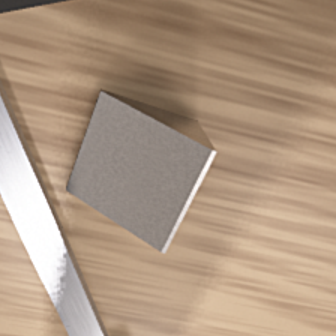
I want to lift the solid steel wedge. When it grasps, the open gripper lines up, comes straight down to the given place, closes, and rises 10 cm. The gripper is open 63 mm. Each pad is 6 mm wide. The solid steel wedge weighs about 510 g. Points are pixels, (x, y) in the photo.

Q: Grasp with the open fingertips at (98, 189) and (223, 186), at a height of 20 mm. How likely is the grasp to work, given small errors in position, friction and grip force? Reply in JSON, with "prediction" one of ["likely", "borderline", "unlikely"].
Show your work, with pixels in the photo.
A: Way in: clear.
The fingers overlap it by 18 mm from their tips.
They meet a corner or a slope.
That's too steep for friction to hold.
Answer: {"prediction": "unlikely"}
